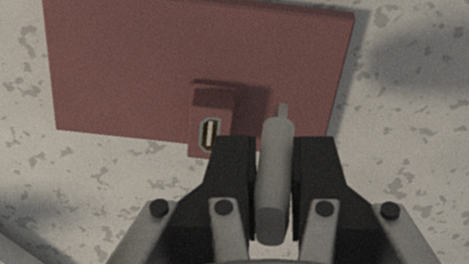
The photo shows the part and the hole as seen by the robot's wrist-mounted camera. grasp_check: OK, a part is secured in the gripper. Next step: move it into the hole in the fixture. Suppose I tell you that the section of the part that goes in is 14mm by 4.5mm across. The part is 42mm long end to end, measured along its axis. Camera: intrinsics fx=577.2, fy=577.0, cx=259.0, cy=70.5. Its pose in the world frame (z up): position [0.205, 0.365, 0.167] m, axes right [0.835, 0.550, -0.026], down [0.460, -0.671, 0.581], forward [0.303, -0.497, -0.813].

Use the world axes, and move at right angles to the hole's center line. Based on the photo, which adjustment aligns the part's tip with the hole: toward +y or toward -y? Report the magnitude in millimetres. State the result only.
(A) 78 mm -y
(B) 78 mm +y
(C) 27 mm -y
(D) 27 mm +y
C
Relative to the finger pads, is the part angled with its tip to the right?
Yes
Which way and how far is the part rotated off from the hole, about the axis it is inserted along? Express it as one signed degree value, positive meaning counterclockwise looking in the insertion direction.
+7.6°
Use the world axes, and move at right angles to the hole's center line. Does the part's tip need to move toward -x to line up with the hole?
Yes
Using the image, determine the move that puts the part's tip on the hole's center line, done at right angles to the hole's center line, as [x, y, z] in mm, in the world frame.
[-11.2, -26.8, 0.0]
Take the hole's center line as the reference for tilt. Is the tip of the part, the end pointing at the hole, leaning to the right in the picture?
Yes
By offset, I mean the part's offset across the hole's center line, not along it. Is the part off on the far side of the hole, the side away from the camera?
No
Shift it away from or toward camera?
Away
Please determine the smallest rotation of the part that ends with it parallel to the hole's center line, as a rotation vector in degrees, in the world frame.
[-1, 4, 0]
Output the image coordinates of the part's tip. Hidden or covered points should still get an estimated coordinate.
(280, 120)
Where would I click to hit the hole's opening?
(209, 135)
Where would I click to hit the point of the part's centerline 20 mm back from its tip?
(276, 165)
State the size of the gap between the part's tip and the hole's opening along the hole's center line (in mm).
11 mm
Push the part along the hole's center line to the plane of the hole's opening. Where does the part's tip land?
(280, 99)
